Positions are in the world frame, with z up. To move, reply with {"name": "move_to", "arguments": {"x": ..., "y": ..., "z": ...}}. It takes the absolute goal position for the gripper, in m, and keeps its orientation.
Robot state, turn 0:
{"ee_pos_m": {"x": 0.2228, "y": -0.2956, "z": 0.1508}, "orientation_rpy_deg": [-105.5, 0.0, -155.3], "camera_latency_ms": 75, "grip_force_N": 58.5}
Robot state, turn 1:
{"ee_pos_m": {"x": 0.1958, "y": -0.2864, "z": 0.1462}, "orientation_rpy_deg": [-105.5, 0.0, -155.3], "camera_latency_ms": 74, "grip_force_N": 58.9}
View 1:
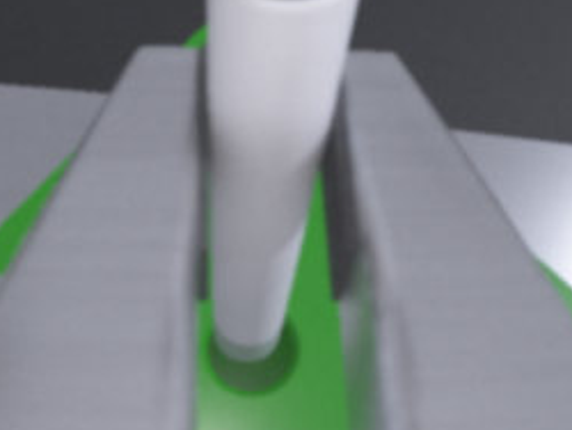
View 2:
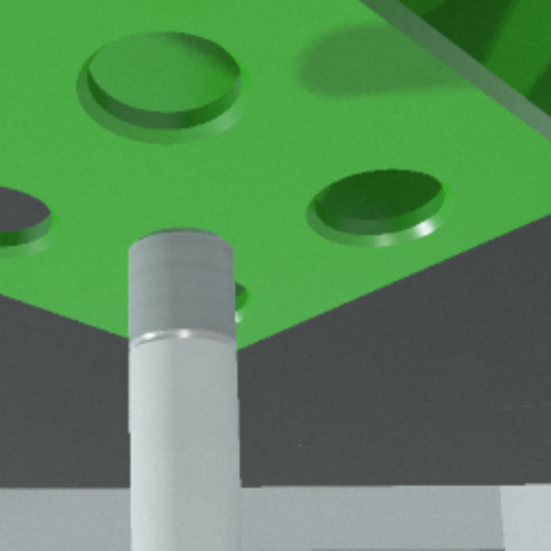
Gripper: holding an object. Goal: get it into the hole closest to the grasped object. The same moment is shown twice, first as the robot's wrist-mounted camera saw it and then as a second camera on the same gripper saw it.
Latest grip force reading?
58.9 N
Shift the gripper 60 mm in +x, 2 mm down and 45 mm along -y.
{"name": "move_to", "arguments": {"x": 0.2558, "y": -0.3314, "z": 0.1442}}
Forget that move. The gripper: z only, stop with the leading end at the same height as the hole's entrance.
{"name": "move_to", "arguments": {"x": 0.1958, "y": -0.2864, "z": 0.1247}}
